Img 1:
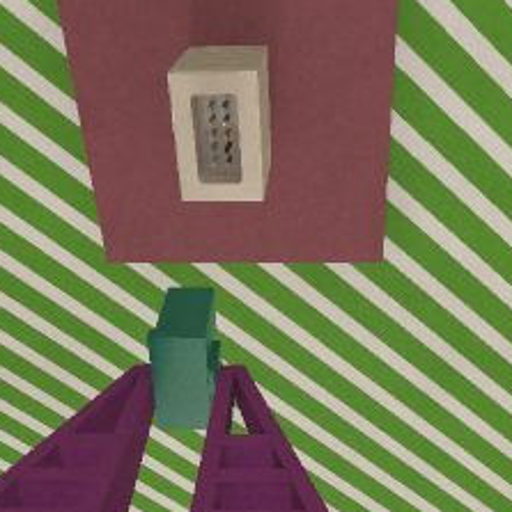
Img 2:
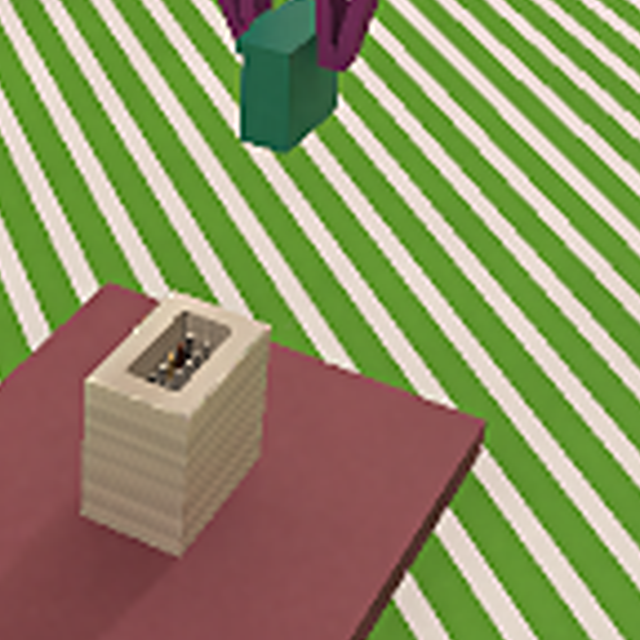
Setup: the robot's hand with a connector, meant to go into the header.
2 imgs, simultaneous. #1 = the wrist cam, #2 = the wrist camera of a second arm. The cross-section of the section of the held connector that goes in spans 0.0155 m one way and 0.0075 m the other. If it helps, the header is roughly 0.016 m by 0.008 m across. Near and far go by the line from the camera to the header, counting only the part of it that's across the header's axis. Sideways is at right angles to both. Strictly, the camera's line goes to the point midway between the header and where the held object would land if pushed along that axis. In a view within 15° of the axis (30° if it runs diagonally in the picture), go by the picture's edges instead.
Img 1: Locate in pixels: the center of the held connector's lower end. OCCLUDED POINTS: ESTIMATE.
(193, 326)
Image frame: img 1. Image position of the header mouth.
(217, 140)
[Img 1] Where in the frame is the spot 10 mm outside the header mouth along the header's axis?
(208, 160)
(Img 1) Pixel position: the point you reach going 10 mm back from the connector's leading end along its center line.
(185, 363)
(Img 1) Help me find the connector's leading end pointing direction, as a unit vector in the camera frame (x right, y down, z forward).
[0.01, -0.53, 0.85]
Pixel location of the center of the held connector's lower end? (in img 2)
(288, 125)
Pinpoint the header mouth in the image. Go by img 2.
(180, 349)
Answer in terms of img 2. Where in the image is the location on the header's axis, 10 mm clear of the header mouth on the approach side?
(184, 286)
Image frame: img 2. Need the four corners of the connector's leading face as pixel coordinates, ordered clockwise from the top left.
(237, 141), (290, 96), (338, 109), (286, 156)
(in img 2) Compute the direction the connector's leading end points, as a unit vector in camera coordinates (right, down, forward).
[-0.01, 0.92, 0.39]
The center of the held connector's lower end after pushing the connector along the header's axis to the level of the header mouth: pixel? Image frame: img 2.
(276, 269)
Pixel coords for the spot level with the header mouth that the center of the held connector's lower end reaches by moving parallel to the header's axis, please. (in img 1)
(214, 259)
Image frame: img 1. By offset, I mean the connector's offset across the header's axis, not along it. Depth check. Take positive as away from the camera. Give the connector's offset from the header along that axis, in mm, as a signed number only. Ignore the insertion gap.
+22.7
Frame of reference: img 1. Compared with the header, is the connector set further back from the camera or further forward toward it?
Further back
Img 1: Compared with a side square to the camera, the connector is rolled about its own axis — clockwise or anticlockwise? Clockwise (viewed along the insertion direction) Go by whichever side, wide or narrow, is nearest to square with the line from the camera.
Anticlockwise
